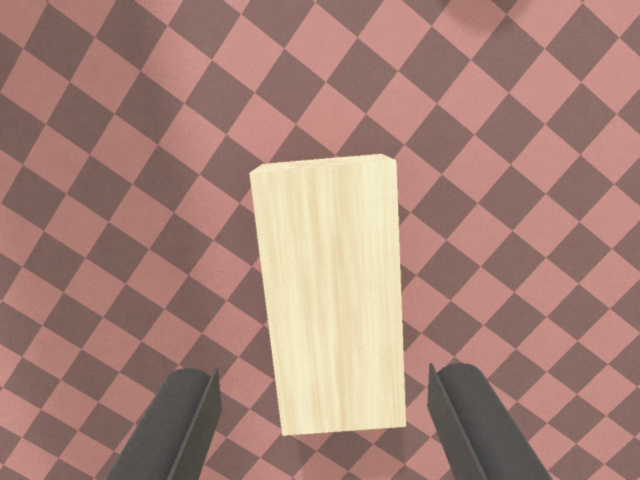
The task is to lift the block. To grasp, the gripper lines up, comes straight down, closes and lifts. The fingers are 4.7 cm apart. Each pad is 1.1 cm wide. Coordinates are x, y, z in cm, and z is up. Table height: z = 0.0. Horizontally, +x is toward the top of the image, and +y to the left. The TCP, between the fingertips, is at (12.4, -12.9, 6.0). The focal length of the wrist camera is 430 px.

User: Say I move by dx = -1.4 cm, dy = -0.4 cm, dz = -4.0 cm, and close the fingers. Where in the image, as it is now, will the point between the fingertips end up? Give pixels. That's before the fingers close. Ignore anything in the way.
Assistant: (335, 351)

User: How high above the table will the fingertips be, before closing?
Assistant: 2.1 cm

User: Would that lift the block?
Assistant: Yes.

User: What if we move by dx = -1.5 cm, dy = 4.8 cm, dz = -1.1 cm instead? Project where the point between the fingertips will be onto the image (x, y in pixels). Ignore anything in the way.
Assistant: (138, 414)

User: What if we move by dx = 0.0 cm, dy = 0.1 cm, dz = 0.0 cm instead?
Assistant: (320, 386)

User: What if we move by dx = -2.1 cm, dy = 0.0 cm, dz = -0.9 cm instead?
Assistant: (323, 439)
